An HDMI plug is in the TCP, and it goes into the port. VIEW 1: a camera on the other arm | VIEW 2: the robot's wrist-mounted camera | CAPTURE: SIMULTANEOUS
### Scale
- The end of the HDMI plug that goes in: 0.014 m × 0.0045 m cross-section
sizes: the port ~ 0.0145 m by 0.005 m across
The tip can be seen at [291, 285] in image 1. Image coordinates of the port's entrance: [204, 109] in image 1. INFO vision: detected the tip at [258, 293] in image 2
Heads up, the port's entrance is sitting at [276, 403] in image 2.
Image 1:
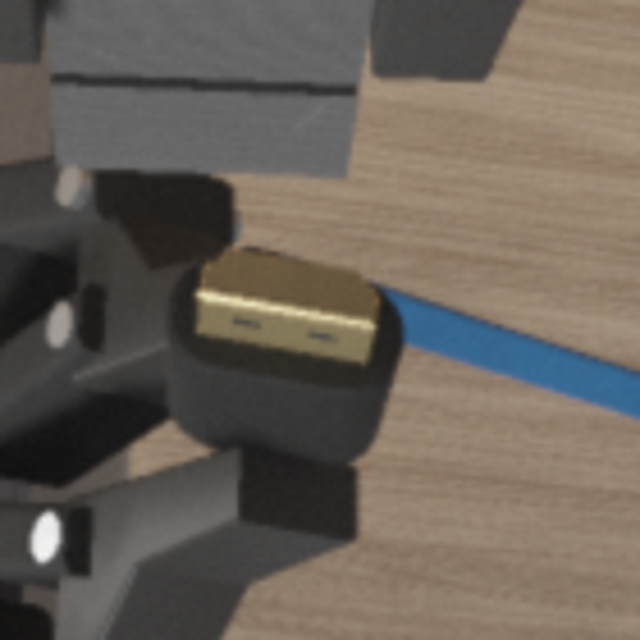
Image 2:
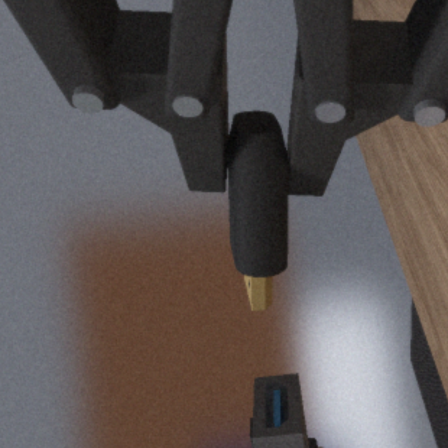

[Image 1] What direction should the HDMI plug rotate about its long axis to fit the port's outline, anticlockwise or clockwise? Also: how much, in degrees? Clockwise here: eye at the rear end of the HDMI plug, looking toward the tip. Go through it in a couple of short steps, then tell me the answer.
Across its tip, its midline runs from [203, 269] to [379, 300]
Matched to the port, that would run from [202, 281] to [380, 288]
So it's rolled about 8° anticlockwise
=> clockwise, 8°
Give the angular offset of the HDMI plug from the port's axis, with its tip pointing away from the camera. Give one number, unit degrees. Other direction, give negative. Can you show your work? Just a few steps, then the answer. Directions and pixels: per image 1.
Tip at [291, 285]
30 mm back along its center line: [274, 400]
If it were straight, that would be at [272, 441]
The difference has a component of 40.0 px further from the camera
At about 9.93 px/mm, that's 40.0 / 9.93 = 4.0 mm
Its rear end leans asin(4.0 / 30) = 8° that way, so its tip points nearer to the camera
=> -8
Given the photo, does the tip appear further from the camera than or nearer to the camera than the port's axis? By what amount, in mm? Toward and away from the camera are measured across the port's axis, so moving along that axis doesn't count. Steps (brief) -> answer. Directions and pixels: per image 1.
Image 1: tip at [291, 285], port at [204, 109]
Image 2: tip at [258, 293], port at [276, 403]
Let g be the gap along the axis, d the offset away from image 1's camera, and s the offset to the right in image 1
s ≈ 7.4 mm
In image 1 it looks 13.5 mm out along the axis: 0.55 g - 0.84 d + 0.04 s = 13.5
In image 2 it looks 22.9 mm out along the axis: 0.77 g - 0.03 d + 0.64 s = 22.9
Solving: g = 23.6 mm, d = -0.3 mm
=> nearer, 0.3 mm
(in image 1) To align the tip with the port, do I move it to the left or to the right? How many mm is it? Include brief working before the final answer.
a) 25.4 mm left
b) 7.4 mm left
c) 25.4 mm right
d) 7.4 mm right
Tip at [291, 285], port at [204, 109]
Gap along the axis ≈ 23.6 mm
Pushed straight in, it lands at [311, 121]
Its miss has a component of 107.7 px to the right
Scale that way ≈ 14.5 px/mm
Offset = 107.7 / 14.5 = 7.4 mm
=> b
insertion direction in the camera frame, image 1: [0.01, -0.48, -0.88]
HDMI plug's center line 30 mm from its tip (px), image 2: [256, 156]
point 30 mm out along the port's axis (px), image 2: [256, 284]
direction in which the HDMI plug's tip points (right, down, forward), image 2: [0.01, 0.88, 0.47]
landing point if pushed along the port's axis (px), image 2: [273, 382]
